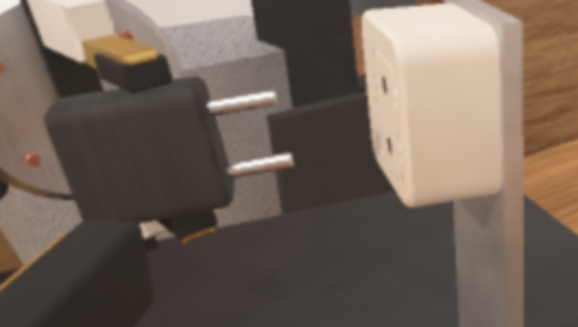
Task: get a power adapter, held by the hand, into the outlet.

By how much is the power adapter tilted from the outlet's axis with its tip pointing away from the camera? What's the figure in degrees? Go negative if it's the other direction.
-9
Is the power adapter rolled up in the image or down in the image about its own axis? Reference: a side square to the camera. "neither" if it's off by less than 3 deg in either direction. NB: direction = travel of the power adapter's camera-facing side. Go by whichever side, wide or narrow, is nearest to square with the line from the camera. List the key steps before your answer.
Across its tip, its midline runs from [275, 90] to [294, 166]
Square to the camera, that would run from [275, 88] to [293, 168]
So it's rolled about 17° down in the image
So: Down
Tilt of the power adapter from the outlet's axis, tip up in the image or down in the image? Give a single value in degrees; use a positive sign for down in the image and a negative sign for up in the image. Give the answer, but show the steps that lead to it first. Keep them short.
Tip at [284, 129]
50 mm back along its center line: [103, 161]
If it were straight, that would be at [94, 153]
The difference has a component of 9.6 px down in the image
At about 3.72 px/mm, that's 9.6 / 3.72 = 2.6 mm
Its tail end leans asin(2.6 / 50) = 3° that way, so its tip points up in the image
So: -3
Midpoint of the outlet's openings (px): [387, 116]
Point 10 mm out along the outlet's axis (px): [354, 120]
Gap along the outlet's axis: 30.0 mm
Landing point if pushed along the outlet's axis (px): [387, 116]
